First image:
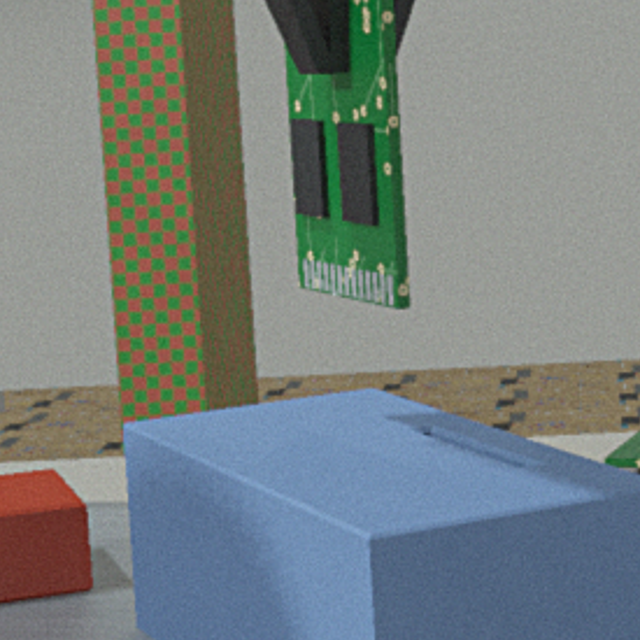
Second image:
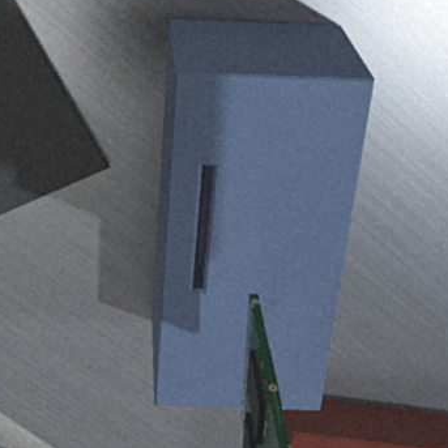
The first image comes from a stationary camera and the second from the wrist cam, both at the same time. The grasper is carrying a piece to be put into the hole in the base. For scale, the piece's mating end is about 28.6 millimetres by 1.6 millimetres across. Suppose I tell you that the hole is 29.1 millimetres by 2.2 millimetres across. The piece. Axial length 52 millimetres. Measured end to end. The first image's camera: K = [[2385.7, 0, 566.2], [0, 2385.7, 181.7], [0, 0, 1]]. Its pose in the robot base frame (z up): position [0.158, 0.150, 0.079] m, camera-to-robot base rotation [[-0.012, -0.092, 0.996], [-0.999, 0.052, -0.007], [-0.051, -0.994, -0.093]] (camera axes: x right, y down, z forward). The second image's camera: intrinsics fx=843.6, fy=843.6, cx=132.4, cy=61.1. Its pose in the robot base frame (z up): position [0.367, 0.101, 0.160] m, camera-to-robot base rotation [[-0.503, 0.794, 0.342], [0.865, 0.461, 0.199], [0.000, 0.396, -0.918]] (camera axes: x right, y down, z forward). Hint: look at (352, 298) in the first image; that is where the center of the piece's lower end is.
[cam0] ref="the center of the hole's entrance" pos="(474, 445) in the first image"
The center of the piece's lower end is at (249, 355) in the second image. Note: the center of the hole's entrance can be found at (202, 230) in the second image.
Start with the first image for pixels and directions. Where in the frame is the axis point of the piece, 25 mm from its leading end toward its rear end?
(340, 97)
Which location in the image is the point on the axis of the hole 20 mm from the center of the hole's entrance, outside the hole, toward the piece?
(465, 282)
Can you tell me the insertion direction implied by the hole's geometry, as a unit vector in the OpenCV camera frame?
[0.05, 0.99, 0.09]
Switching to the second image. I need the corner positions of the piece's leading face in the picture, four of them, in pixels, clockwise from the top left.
(248, 293), (257, 293), (249, 413), (240, 413)
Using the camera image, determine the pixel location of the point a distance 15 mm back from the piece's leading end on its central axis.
(260, 419)
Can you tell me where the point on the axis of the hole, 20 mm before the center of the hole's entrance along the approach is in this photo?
(211, 297)
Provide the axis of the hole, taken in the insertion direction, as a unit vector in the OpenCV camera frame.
[0.00, -0.40, 0.92]
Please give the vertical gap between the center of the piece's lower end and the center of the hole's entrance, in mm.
17.5 mm
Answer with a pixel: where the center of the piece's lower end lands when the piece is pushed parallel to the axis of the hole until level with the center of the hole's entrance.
(238, 294)
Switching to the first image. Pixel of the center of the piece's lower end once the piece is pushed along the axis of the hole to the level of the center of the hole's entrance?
(361, 436)
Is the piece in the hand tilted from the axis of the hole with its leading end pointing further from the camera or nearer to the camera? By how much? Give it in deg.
0 deg
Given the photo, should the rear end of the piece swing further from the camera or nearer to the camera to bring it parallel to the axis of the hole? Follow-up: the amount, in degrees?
0 deg
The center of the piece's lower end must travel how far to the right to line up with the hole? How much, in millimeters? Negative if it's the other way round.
13.8
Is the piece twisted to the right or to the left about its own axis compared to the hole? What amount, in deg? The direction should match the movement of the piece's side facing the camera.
Right, 2 deg
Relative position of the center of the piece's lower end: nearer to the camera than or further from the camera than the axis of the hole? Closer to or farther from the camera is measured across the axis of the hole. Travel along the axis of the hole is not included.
Further
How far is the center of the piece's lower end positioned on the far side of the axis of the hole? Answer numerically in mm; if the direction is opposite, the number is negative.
10.3
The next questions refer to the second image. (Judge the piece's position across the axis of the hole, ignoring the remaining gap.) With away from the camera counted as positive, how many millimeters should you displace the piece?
-16.5 mm
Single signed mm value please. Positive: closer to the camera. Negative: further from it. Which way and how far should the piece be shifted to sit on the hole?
16.5
